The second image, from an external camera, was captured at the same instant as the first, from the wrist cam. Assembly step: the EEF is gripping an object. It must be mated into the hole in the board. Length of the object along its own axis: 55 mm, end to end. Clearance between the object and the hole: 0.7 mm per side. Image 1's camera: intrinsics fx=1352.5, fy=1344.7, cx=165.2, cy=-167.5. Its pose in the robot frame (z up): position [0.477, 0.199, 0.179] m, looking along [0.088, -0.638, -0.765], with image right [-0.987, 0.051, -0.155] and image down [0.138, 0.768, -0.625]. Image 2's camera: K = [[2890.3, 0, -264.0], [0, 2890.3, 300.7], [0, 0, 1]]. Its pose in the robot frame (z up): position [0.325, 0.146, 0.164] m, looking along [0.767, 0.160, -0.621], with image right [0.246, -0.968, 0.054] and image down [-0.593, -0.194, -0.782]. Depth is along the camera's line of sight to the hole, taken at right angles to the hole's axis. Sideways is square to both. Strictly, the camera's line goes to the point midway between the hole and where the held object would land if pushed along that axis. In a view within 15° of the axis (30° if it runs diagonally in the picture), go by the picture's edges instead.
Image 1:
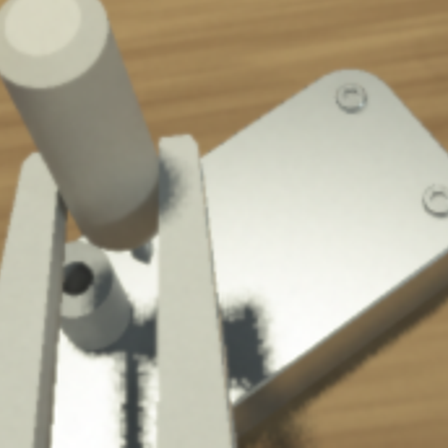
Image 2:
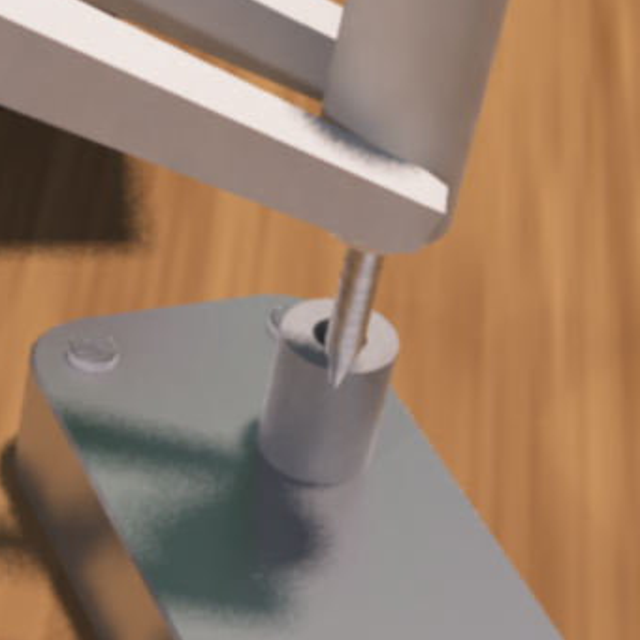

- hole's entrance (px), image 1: [75, 278]
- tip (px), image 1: [148, 264]
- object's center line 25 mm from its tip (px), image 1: [108, 172]
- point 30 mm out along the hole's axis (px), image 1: [15, 169]
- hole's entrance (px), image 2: [340, 335]
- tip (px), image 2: [333, 386]
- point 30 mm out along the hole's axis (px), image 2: [416, 12]
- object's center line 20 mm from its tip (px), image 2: [384, 172]
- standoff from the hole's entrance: 2.1 mm
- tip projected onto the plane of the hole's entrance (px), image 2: [328, 407]
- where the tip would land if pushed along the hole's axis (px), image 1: [151, 270]
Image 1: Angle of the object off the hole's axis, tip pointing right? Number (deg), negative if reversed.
0
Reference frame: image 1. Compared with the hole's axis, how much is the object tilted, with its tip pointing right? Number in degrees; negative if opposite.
0
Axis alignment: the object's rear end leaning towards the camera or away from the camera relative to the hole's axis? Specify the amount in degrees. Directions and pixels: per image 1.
0°
